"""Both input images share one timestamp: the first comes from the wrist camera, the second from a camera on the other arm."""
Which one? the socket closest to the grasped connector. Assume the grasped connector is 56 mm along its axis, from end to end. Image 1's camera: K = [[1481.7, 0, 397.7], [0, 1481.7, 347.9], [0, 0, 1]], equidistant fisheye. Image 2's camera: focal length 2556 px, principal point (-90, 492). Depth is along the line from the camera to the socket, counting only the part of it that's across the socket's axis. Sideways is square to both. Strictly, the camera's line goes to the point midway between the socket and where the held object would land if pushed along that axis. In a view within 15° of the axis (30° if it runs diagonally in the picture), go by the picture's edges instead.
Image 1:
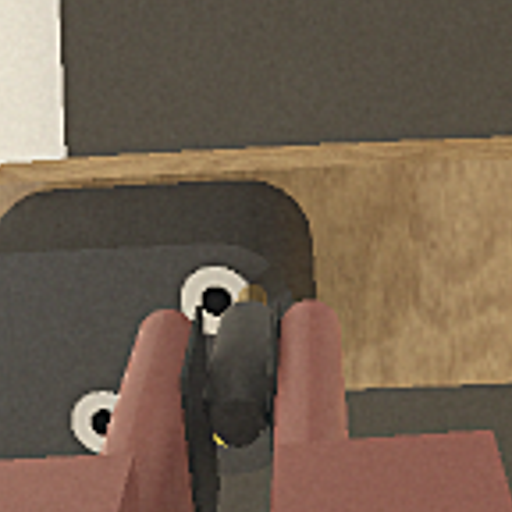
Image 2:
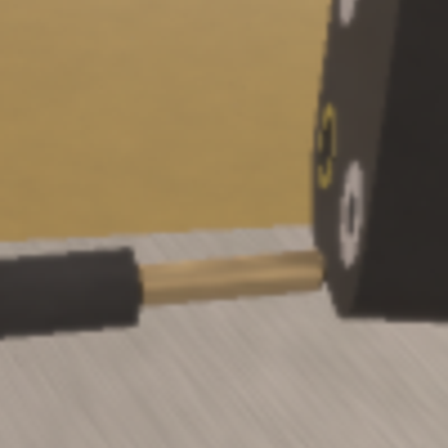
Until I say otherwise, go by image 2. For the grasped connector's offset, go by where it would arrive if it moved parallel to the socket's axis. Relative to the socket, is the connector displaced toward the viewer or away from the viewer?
Away from the viewer
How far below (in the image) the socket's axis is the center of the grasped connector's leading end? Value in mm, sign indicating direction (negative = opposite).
+5.2
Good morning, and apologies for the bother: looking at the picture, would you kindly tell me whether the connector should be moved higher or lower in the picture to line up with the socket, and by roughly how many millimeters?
Higher, by 5.2 mm
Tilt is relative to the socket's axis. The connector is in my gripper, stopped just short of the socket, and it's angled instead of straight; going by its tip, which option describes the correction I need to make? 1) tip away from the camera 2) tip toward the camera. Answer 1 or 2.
2
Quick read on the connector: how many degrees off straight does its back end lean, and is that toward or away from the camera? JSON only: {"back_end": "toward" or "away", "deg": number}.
{"back_end": "toward", "deg": 4.7}
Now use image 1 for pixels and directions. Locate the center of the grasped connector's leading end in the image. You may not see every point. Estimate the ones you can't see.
(252, 298)
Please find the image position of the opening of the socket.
(216, 300)
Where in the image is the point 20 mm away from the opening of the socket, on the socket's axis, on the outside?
(195, 356)
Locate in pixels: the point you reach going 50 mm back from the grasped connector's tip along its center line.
(240, 405)
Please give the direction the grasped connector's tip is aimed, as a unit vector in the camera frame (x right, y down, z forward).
[-0.07, -0.25, 0.97]
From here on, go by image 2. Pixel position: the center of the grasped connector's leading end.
(322, 269)
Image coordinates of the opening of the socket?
(351, 214)
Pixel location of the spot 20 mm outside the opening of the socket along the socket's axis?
(136, 204)
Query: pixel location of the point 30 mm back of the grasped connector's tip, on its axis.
(4, 298)
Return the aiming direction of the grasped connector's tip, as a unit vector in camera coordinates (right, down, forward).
[0.99, -0.10, 0.08]
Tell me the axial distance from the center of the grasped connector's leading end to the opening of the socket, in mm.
2.2 mm
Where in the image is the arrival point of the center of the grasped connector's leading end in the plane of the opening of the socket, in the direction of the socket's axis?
(345, 270)
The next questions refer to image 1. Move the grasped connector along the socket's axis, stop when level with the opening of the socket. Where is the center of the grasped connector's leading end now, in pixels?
(254, 292)
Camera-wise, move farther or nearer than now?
Farther
